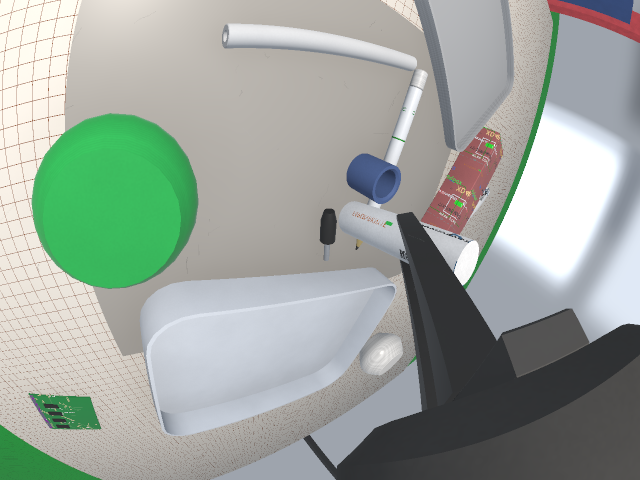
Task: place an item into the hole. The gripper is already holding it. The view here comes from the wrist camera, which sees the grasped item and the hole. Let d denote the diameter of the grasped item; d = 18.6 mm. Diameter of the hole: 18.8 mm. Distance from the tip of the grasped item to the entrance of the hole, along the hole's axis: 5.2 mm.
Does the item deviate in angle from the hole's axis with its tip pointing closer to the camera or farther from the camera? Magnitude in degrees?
12° farther

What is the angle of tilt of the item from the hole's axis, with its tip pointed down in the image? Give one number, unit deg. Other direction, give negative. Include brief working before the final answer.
Tip at (352,217)
50 mm back along its center line: (424,246)
If it were straight, that would be at (424,269)
The difference has a component of 21.0 px up in the image
At about 2.31 px/mm, that's 21.0 / 2.31 = 9.1 mm
Its tail end leans asin(9.1 / 50) = 10° that way, so its tip points down in the image
So: 10

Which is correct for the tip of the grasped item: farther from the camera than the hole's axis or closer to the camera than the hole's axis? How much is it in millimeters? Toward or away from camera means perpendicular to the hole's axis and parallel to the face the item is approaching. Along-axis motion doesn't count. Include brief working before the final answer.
Tip at (352,217), hole at (387,185)
Gap along the axis ≈ 5.2 mm
Pushed straight in, it lands at (346,213)
Its miss has a component of 20.7 px closer to the camera
Scale that way ≈ 1.02 px/mm
Offset = 20.7 / 1.02 = 20.3 mm
So: 20.3 mm closer
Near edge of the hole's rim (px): (380,179)
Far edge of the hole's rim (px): (394,190)
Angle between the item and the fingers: 36°
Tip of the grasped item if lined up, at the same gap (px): (393,188)
